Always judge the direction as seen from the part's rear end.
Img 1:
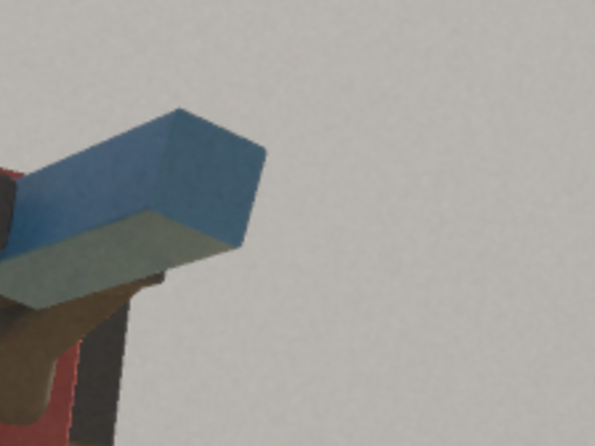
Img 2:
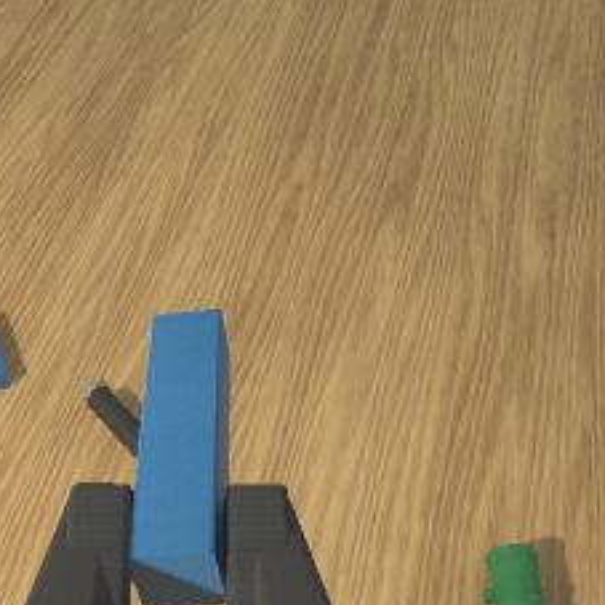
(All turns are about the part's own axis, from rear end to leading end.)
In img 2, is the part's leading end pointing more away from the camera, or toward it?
Away
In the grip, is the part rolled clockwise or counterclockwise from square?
Counterclockwise
